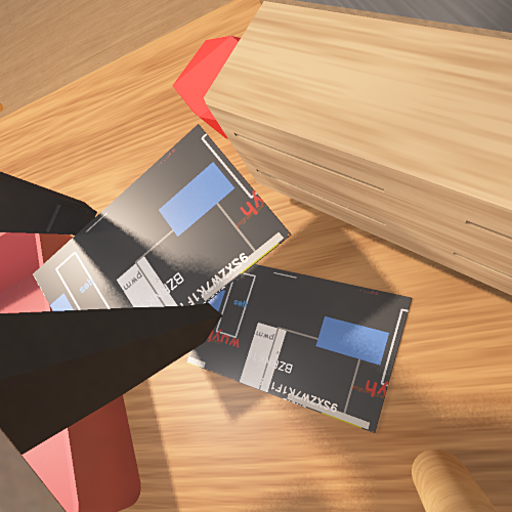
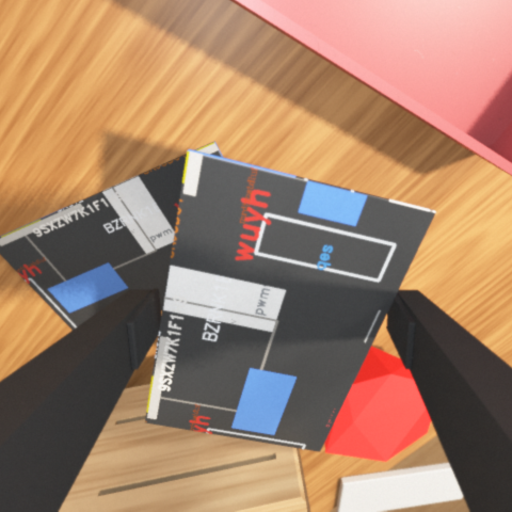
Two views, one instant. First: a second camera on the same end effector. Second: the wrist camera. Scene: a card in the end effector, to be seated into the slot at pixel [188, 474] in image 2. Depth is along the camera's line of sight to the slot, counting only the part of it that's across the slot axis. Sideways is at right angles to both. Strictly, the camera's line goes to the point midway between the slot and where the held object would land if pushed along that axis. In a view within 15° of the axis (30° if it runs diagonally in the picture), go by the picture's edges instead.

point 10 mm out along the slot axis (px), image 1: (284, 186)
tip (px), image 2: (234, 436)
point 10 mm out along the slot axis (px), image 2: (181, 455)
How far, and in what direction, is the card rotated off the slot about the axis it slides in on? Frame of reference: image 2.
9 degrees clockwise
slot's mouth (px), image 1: (301, 159)
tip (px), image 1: (242, 175)
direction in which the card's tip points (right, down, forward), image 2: [-0.26, 0.86, 0.45]
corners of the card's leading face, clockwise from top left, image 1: (200, 126), (288, 230), (289, 231), (201, 127)
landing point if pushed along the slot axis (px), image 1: (261, 146)
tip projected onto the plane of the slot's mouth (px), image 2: (240, 459)
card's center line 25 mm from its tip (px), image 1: (186, 223)
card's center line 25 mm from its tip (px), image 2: (252, 380)
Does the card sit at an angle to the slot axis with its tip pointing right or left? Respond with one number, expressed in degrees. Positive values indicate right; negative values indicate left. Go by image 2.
-19
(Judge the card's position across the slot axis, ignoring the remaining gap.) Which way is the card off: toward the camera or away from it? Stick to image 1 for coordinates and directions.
Away from the camera, 9 mm.
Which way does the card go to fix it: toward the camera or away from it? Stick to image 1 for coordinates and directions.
Toward the camera, 9 mm.
